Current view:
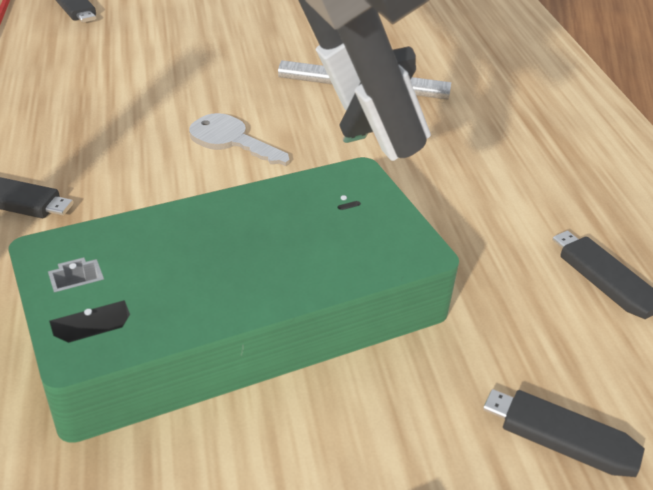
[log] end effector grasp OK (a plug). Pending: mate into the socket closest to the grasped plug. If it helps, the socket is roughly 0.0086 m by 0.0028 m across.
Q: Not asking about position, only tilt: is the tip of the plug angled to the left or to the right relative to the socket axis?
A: left
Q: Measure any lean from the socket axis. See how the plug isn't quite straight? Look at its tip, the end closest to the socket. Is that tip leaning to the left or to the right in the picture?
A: Left
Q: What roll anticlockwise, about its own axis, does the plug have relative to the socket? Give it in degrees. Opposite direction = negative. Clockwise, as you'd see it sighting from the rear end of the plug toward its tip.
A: 0
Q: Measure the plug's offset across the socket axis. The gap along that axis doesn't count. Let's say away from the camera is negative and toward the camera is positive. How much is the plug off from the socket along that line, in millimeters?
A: +2.0 mm
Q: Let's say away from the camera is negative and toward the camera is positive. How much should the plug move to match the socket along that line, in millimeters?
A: -2.0 mm
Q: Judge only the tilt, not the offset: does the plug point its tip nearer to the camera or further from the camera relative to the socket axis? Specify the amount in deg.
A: 26 degrees further
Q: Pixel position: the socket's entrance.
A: [349, 205]
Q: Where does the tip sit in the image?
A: [354, 137]
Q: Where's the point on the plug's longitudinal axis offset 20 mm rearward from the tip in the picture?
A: [372, 104]
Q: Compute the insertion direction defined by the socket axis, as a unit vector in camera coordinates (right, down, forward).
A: [-0.05, 0.75, 0.66]
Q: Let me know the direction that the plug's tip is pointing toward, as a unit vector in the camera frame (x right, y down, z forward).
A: [-0.23, 0.36, 0.90]
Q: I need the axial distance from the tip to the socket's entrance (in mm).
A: 28.5
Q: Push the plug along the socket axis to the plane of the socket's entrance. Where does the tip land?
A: [348, 208]
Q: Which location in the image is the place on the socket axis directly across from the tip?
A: [355, 134]
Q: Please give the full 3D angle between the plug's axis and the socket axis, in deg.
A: 29
